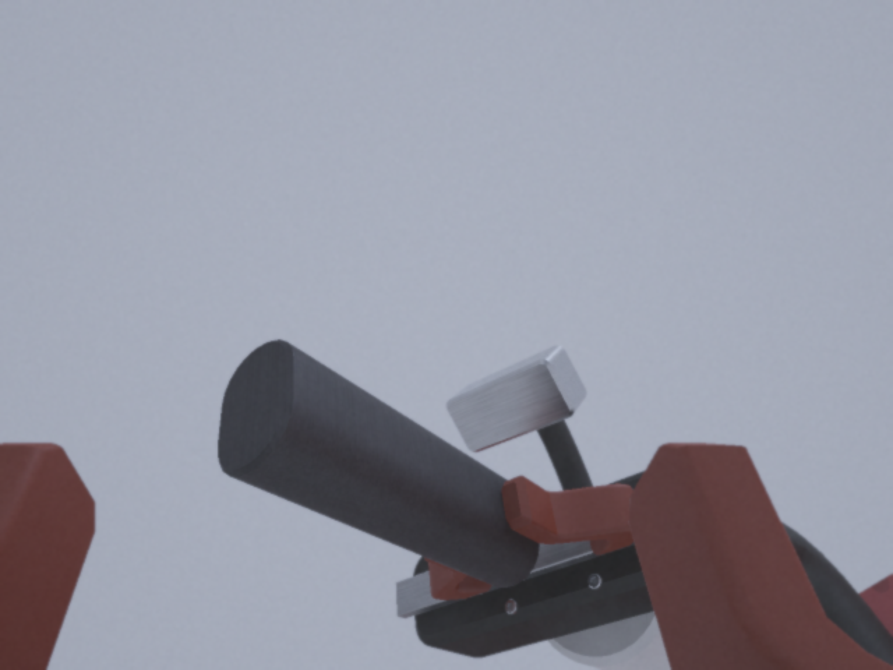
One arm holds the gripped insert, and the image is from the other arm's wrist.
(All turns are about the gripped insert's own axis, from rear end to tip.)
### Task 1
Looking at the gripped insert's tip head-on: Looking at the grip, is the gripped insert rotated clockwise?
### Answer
No

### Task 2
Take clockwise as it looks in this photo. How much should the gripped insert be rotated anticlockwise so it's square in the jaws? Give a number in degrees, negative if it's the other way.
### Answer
-6

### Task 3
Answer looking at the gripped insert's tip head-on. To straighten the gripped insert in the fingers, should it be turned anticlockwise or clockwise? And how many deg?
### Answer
Clockwise, 6°
